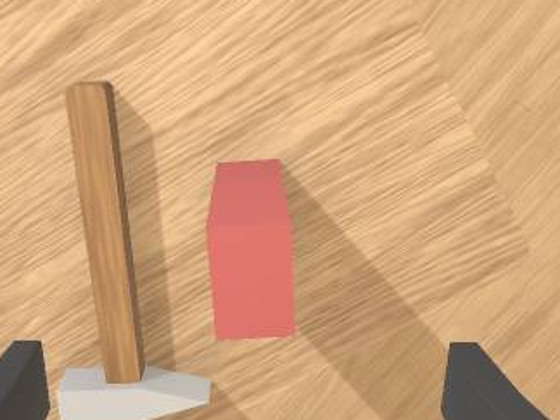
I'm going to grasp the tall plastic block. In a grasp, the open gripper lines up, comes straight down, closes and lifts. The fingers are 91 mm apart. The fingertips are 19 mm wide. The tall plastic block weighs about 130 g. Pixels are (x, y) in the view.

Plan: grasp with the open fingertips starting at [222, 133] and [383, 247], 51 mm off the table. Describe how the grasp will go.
It slips out as the fingers close.
